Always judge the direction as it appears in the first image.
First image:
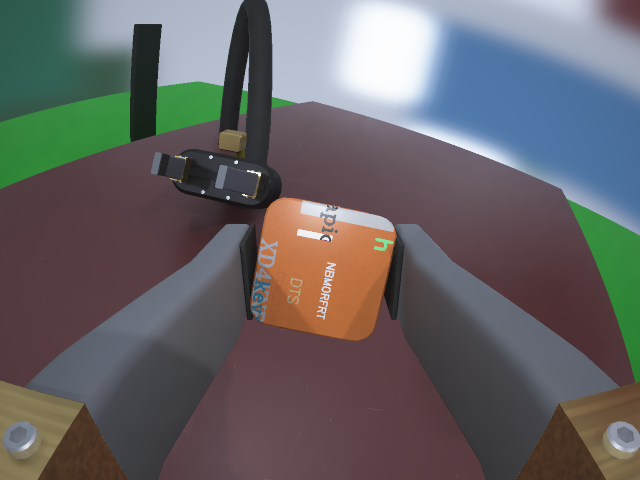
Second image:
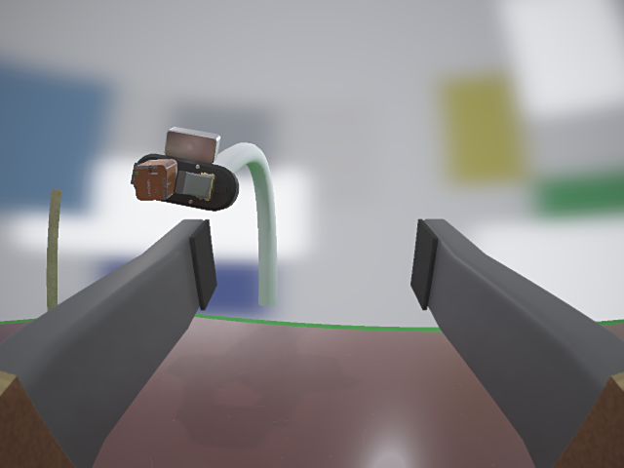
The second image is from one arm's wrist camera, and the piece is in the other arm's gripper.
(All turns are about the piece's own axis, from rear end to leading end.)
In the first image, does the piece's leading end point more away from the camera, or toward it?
Away
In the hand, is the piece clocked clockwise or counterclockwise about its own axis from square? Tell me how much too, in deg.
Clockwise, 11.4 degrees
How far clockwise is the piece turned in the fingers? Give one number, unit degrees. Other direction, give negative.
11.4
